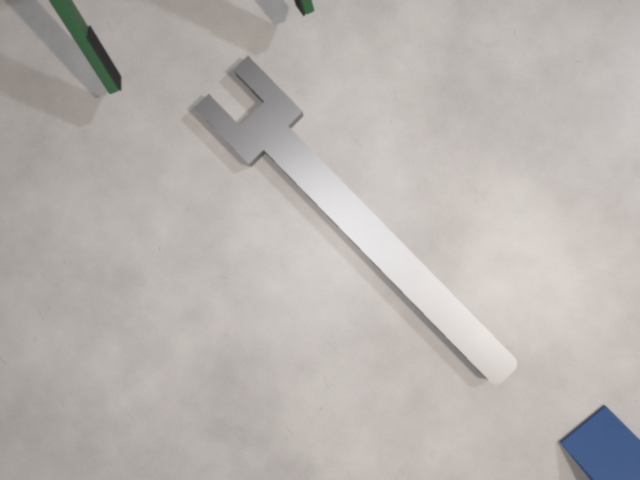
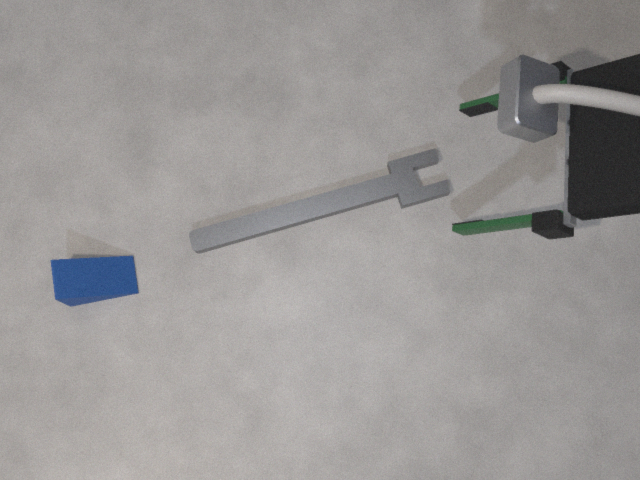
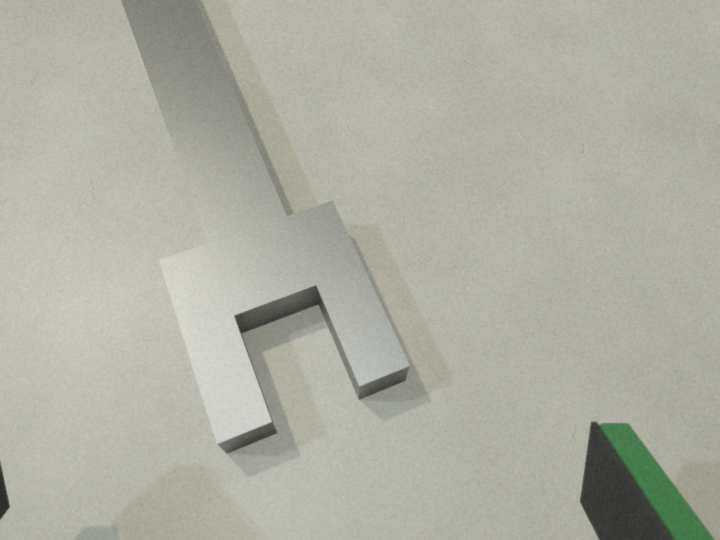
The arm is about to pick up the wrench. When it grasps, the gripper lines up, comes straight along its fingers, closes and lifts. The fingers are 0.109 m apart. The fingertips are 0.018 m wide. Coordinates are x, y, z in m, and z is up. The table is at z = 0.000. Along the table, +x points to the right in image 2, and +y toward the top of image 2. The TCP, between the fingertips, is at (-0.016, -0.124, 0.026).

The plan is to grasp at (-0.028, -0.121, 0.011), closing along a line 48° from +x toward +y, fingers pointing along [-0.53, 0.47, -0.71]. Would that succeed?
No
